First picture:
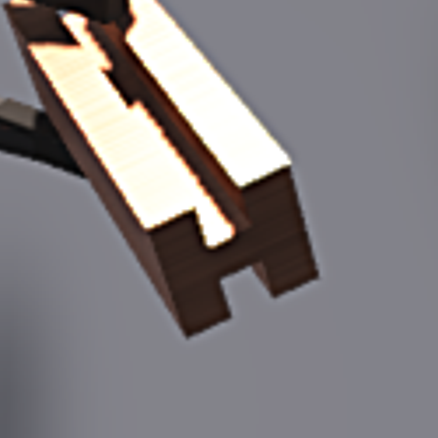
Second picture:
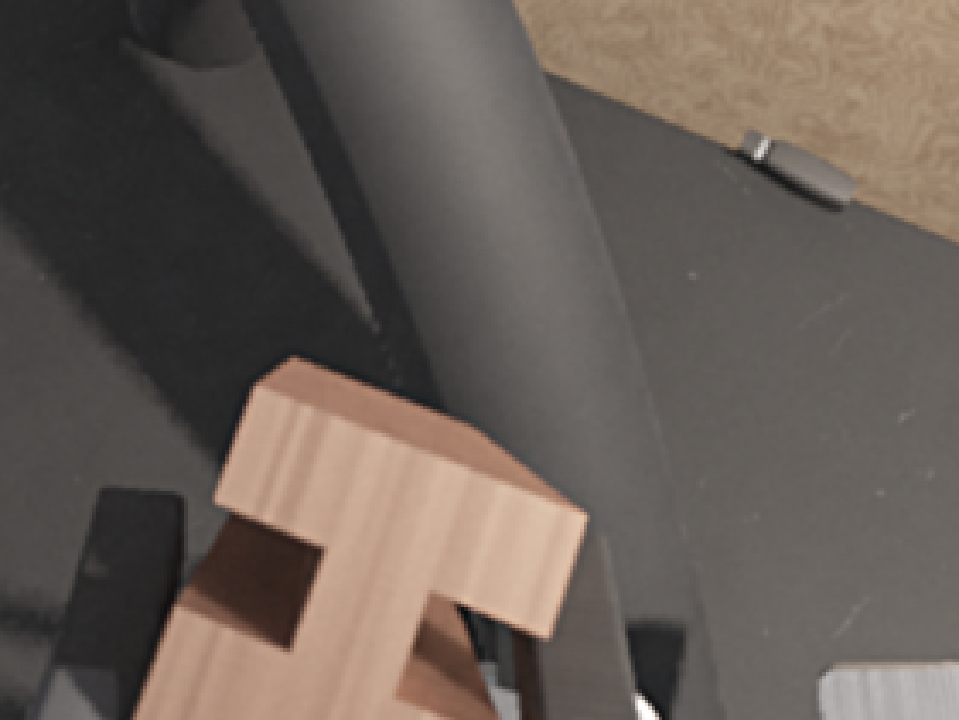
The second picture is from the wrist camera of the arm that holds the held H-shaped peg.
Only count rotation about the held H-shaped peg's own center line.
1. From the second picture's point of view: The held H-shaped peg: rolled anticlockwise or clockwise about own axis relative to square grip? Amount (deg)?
16 degrees clockwise

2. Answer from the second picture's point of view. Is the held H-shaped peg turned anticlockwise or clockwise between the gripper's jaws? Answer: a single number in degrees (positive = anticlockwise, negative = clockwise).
-16

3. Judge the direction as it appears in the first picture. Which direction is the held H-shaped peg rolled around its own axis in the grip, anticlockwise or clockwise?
anticlockwise

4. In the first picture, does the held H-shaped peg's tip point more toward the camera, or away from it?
toward

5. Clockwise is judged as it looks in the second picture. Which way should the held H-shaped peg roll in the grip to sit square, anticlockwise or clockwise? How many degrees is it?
16 degrees anticlockwise
